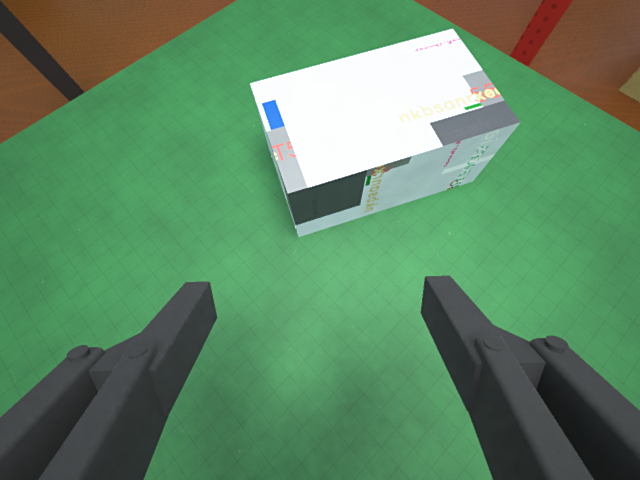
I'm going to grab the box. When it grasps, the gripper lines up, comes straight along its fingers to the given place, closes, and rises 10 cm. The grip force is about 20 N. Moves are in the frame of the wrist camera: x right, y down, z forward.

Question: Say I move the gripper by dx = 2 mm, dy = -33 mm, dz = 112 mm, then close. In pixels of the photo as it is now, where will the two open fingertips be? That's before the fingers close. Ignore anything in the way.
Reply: (267, 225) and (374, 222)

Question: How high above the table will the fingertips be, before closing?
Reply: 31 mm

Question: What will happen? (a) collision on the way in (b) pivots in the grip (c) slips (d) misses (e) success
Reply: c
